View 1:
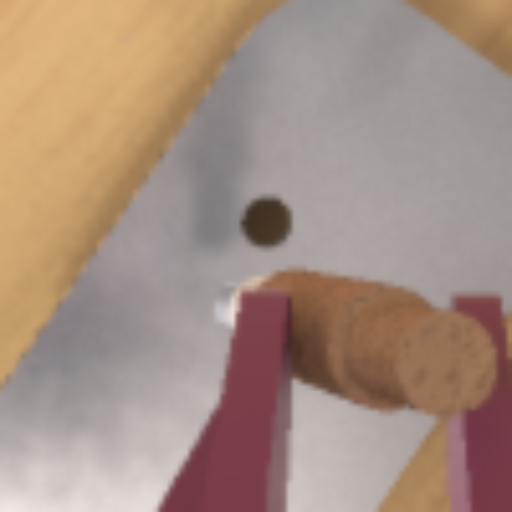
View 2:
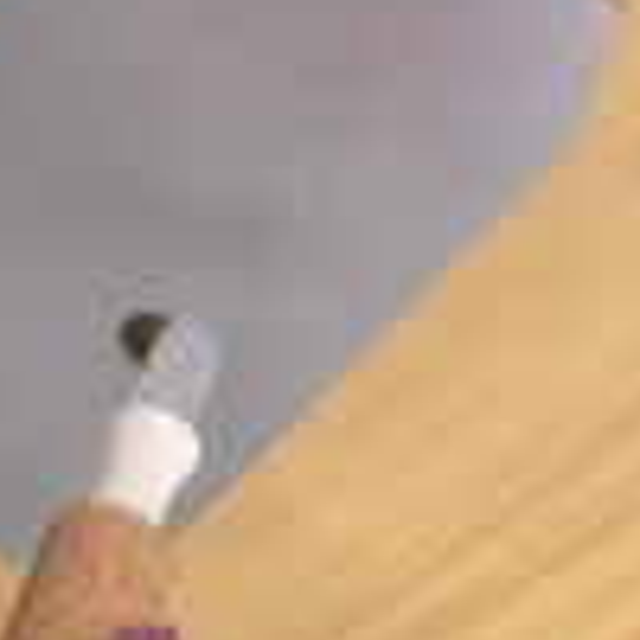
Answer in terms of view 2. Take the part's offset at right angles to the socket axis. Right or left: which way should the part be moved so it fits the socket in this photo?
left
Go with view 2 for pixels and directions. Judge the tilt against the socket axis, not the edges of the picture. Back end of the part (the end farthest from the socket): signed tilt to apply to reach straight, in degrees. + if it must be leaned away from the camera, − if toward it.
-10°
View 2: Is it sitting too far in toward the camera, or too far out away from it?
Too far in toward the camera
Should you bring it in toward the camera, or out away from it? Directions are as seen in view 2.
Out away from it
